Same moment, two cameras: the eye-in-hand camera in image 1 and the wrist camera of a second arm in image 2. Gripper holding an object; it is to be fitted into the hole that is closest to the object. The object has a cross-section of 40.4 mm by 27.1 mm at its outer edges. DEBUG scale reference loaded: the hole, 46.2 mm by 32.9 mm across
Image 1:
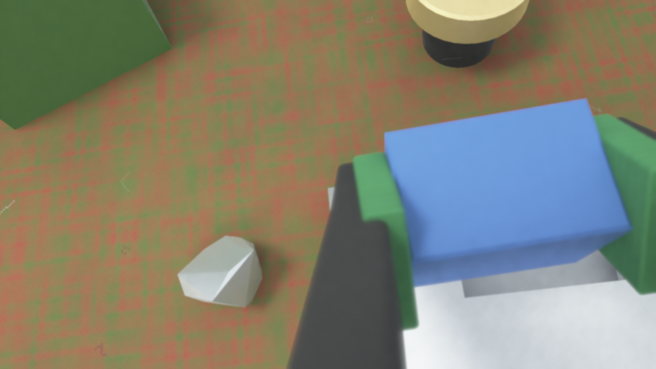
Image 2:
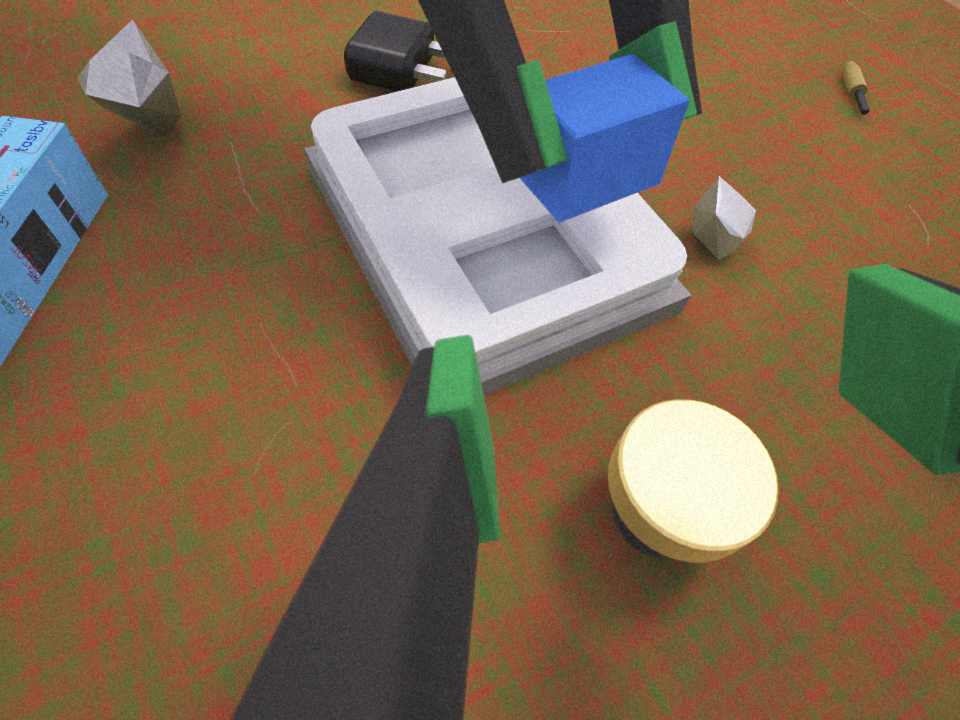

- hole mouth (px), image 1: (533, 232)
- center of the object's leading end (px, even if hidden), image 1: (475, 222)
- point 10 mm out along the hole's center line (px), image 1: (542, 222)
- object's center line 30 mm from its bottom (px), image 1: (500, 180)
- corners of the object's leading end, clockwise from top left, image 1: (388, 187), (540, 162), (570, 260), (407, 285)
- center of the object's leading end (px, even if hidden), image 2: (586, 180)
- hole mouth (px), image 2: (525, 259)
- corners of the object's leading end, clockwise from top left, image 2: (517, 174), (610, 142), (656, 185), (559, 222)
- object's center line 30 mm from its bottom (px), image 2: (605, 97)
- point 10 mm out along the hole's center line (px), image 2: (529, 239)
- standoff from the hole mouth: 26.8 mm
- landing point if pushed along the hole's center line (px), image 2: (571, 236)
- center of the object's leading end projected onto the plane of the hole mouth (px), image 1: (462, 250)
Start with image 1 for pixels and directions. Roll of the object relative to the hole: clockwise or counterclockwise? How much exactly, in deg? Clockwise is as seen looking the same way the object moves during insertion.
counterclockwise, 2°
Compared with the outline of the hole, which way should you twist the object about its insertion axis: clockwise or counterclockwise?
Twist it clockwise.
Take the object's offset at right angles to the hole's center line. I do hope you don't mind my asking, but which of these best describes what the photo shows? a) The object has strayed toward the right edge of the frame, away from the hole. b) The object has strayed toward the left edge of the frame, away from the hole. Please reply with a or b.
b
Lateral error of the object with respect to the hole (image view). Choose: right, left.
Left
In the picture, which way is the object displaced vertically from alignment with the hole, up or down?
Down
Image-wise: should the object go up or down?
Up
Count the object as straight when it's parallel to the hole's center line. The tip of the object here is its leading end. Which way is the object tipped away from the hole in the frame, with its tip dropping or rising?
rising
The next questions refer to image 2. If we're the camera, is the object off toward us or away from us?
away from us
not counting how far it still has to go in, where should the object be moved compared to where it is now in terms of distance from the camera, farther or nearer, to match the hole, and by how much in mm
nearer, 15.6 mm
